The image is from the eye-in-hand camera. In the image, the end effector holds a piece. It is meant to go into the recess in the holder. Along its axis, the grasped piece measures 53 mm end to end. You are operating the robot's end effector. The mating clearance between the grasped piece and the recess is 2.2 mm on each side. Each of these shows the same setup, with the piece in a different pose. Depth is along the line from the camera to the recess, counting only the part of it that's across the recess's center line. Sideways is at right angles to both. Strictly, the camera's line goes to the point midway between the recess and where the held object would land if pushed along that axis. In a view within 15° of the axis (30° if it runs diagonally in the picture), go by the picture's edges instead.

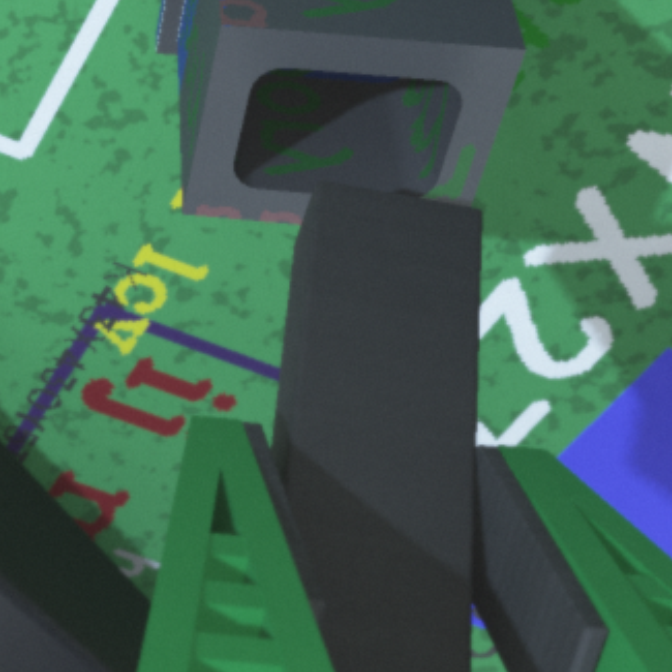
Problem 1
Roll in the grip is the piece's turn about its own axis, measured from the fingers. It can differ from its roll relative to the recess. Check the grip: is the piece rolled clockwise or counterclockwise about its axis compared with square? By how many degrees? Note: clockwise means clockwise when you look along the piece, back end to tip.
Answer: Counterclockwise, 1 deg
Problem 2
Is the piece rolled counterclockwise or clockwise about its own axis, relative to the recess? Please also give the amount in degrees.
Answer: Clockwise, 2 deg
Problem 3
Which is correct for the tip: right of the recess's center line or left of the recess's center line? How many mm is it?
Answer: Right, 2.4 mm
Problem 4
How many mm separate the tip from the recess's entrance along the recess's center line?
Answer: 8.9 mm

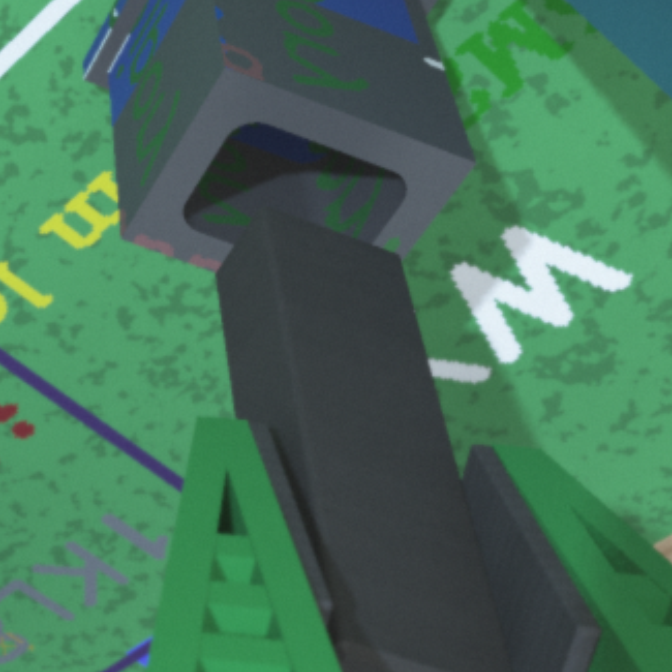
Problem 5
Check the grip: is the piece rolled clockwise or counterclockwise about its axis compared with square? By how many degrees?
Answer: Clockwise, 17 deg
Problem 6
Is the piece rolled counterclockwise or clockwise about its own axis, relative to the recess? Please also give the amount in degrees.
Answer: 0 deg
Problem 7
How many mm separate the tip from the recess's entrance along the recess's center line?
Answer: 9.9 mm

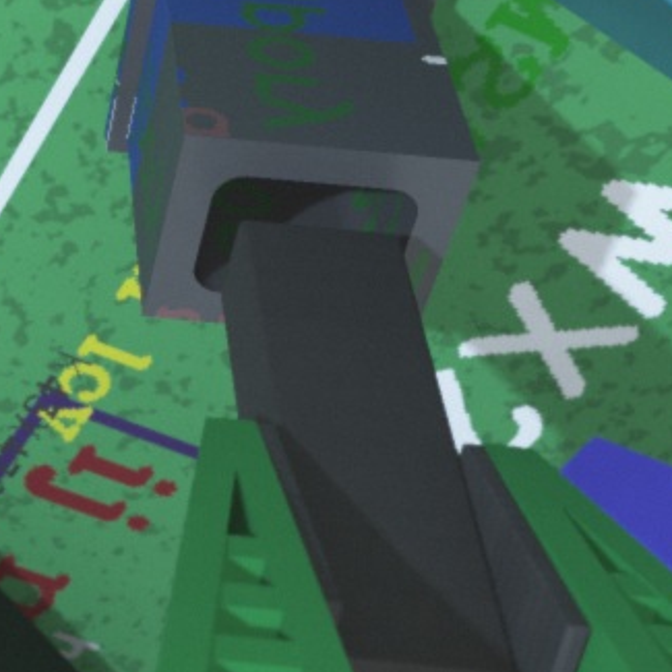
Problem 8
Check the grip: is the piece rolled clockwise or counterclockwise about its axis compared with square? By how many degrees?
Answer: 0 deg
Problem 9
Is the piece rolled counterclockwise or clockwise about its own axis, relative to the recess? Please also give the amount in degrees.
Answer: 0 deg
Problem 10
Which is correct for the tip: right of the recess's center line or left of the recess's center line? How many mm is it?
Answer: 0.0 mm
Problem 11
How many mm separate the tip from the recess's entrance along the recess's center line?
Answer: 3.0 mm

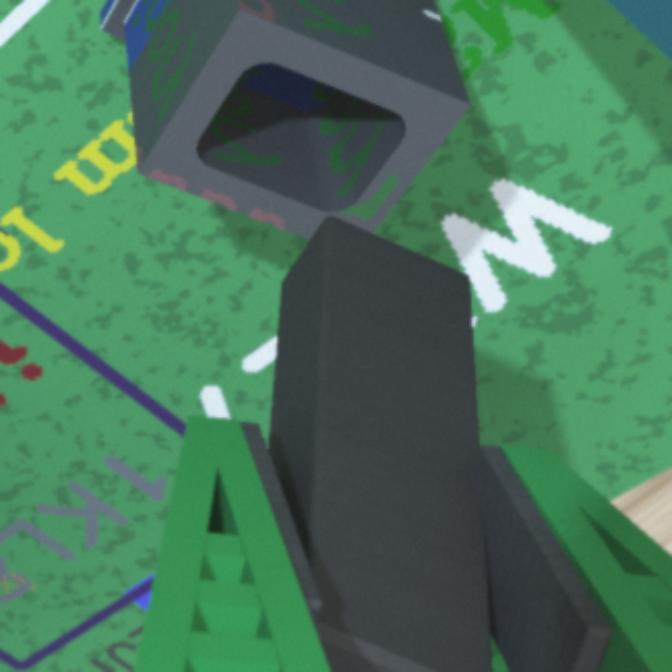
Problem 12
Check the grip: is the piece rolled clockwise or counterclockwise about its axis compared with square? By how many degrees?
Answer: Clockwise, 15 deg
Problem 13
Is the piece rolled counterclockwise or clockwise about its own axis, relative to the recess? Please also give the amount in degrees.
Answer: Counterclockwise, 3 deg
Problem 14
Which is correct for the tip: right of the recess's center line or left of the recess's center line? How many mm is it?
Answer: Right, 3.8 mm
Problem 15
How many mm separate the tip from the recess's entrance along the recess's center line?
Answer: 24.7 mm

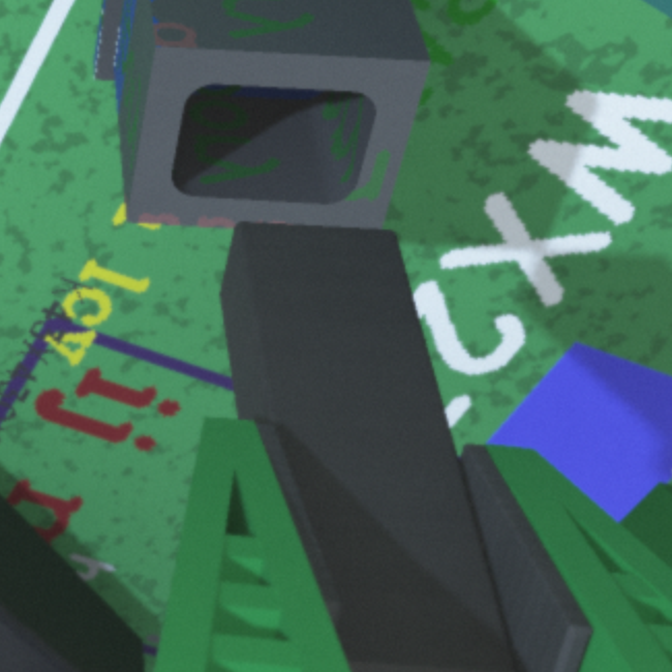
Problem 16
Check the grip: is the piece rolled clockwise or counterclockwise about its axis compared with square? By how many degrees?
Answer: Counterclockwise, 2 deg
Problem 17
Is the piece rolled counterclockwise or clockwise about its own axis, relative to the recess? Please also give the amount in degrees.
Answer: 0 deg
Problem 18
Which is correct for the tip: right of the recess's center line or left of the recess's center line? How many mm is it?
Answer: Right, 1.0 mm
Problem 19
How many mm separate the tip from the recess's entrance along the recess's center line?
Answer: 20.1 mm

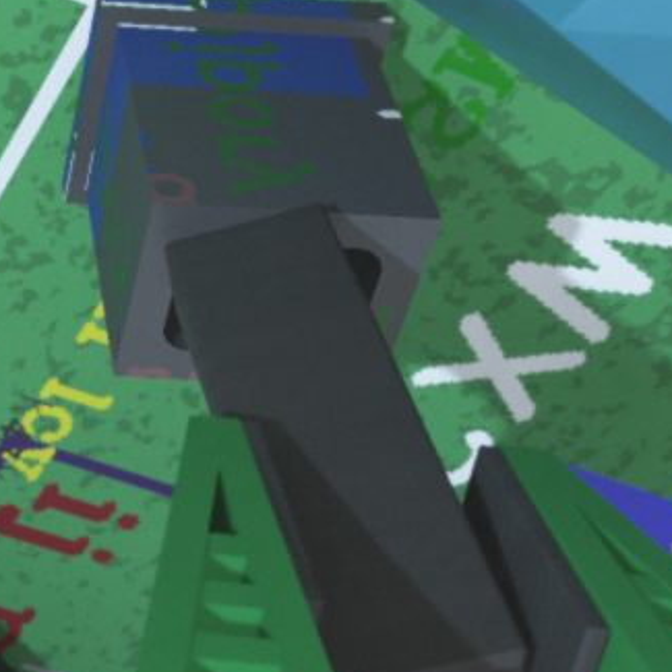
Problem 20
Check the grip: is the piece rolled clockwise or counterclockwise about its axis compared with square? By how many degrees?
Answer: Counterclockwise, 19 deg
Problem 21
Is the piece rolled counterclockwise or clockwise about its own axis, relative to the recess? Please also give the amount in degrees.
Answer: Counterclockwise, 19 deg
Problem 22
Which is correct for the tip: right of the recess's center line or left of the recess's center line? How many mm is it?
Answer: Left, 1.1 mm
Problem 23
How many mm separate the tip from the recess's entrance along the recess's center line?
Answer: 1.0 mm
